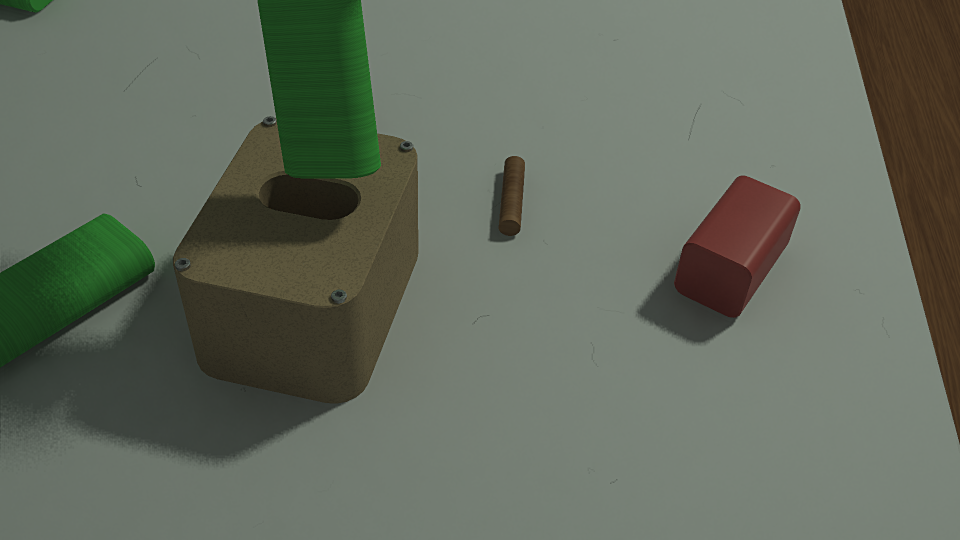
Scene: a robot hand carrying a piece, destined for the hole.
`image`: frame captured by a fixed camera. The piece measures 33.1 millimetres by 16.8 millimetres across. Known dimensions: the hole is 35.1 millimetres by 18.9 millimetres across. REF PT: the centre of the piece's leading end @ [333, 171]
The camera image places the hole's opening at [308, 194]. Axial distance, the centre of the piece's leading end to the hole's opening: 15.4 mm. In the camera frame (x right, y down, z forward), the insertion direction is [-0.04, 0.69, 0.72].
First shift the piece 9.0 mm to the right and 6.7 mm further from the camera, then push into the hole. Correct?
Not yet. That move goes the wrong way. Tilt the piece's tail end 3 degrees to the right and 24 degrees nearer to the camera, pivoting on its tip. Shift the piece 9.0 mm to the left and 6.7 mm further from the camera. Then slide it straight in.

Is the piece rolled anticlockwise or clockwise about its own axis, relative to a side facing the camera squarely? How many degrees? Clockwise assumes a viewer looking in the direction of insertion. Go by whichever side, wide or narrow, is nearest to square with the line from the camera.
24 degrees clockwise

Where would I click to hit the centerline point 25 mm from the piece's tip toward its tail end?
[322, 97]

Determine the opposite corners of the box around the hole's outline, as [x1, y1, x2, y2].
[258, 172, 358, 217]

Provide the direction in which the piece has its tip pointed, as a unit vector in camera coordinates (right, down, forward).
[0.08, 0.92, 0.39]

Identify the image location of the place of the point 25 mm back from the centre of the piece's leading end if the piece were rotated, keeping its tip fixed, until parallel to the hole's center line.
[328, 111]

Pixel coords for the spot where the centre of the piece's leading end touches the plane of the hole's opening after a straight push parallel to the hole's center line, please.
[335, 205]
